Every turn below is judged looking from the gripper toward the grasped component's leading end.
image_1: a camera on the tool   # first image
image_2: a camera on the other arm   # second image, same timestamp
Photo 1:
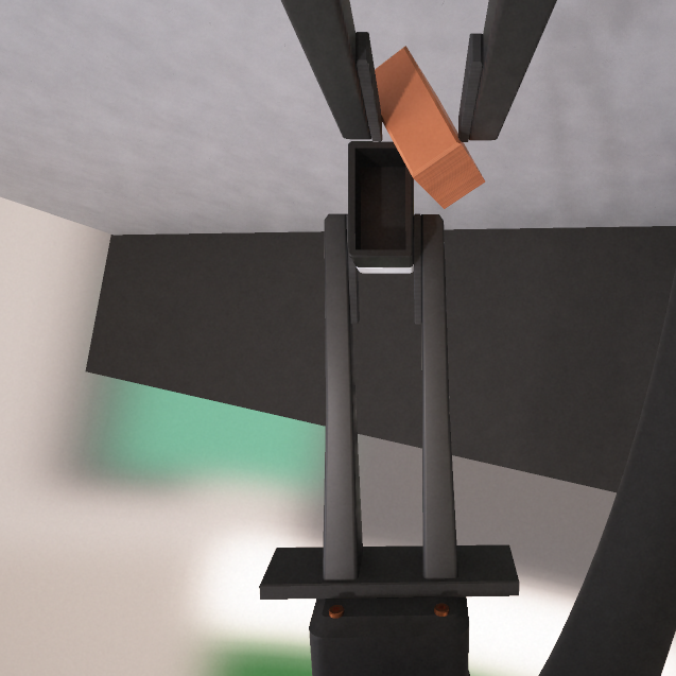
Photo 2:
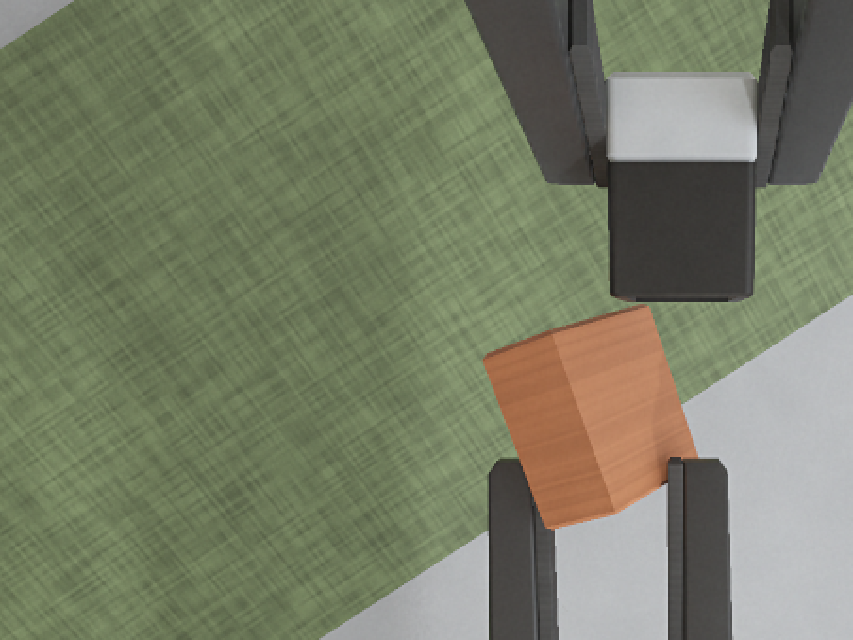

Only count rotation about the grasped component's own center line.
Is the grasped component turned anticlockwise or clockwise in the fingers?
Anticlockwise
